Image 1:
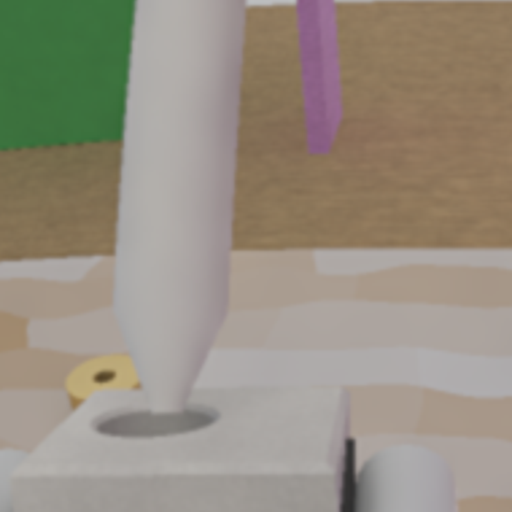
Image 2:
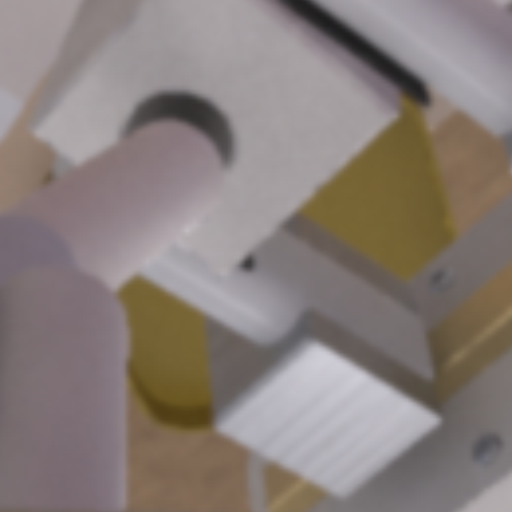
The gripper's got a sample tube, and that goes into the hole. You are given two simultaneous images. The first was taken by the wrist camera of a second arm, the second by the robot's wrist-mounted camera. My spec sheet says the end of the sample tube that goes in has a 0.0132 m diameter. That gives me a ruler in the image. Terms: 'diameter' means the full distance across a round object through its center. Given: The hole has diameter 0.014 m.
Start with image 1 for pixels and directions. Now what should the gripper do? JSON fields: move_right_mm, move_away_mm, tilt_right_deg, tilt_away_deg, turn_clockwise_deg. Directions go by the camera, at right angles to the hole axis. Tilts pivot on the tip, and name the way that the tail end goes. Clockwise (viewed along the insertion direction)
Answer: {"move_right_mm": -1.4, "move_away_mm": 3.3, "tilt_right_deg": -6, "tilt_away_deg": -18, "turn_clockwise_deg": 0}

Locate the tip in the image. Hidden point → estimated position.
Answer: (166, 414)

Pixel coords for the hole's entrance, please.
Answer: (154, 418)

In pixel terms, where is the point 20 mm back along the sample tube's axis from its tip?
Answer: (174, 241)

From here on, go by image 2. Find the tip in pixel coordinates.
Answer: (204, 151)

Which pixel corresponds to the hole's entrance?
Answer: (177, 143)

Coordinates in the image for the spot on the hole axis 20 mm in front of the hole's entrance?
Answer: (157, 222)

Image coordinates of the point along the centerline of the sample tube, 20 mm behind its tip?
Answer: (147, 190)

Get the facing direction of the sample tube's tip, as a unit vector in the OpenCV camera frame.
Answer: [0.38, -0.36, 0.85]

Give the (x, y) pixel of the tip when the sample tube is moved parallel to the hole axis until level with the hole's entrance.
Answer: (205, 146)

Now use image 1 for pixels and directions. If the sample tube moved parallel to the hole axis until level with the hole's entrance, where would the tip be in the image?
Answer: (167, 425)

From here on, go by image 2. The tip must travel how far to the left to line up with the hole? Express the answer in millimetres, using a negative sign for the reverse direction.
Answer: 3.5
